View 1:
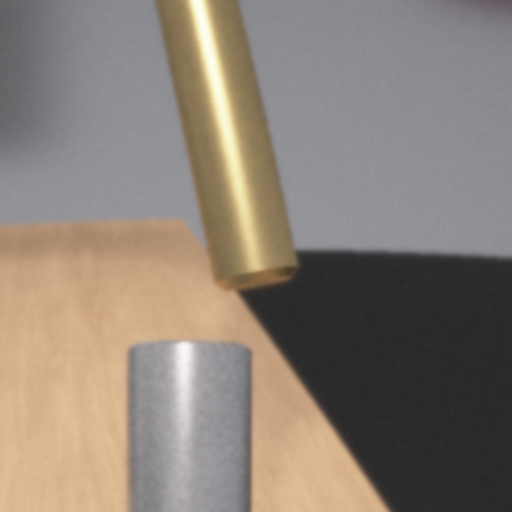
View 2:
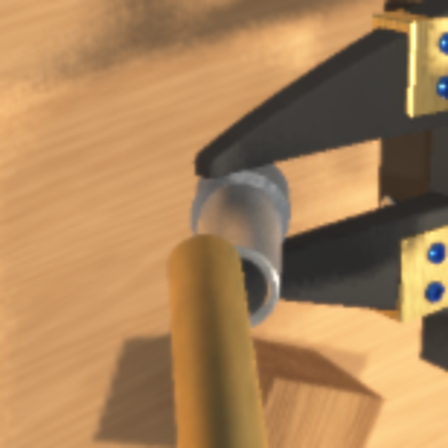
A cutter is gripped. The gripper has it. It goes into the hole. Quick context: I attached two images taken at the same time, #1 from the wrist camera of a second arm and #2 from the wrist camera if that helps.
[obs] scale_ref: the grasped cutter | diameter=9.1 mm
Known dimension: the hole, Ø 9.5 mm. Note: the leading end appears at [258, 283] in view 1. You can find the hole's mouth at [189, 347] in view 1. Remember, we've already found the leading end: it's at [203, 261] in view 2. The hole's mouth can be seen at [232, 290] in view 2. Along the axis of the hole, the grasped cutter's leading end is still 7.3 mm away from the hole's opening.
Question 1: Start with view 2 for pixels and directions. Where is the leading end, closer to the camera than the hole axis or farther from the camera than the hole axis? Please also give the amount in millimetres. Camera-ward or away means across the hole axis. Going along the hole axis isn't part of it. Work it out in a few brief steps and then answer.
View 2: leading end at [203, 261], hole at [232, 290]
View 1: leading end at [258, 283], hole at [189, 347]
Let g be the gap along the axis, d the offset away from view 2's camera, and s the offset to the right in view 2
s ≈ -4.2 mm
In view 2 it looks -3.4 mm out along the axis: 0.39 g + 0.92 d + 0.03 s = -3.4
In view 1 it looks 6.9 mm out along the axis: 0.99 g - 0.02 d + 0.12 s = 6.9
Solving: g = 7.3 mm, d = -6.7 mm
Answer: 6.7 mm closer
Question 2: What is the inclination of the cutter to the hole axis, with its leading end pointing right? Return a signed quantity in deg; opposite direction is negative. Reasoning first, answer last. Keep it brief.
Leading end at [203, 261]
30 mm back along its center line: [219, 414]
If it were straight, that would be at [185, 369]
The difference has a component of 39.8 px right
At about 9.63 px/mm, that's 39.8 / 9.63 = 4.1 mm
Its rear end leans asin(4.1 / 30) = 8° that way, so its leading end points left
Answer: -8
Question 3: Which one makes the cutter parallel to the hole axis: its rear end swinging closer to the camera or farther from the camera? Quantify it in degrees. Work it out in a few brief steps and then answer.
If it were straight, the cutter would be seen about 22° from end-on
It's seen about 33° from end-on
Its rear end leans 33 - 22 = 11° farther from the camera, so its leading end points closer to the camera
Answer: 11 degrees closer
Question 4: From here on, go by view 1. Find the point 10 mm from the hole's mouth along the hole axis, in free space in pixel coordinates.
[189, 251]
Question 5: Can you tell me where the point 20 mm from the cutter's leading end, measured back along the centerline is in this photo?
[220, 107]
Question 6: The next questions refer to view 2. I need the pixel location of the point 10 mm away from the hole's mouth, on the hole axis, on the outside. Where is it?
[228, 321]
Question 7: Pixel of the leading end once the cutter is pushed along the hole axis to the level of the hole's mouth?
[207, 241]
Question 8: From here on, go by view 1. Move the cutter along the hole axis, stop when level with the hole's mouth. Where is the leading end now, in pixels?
[258, 351]
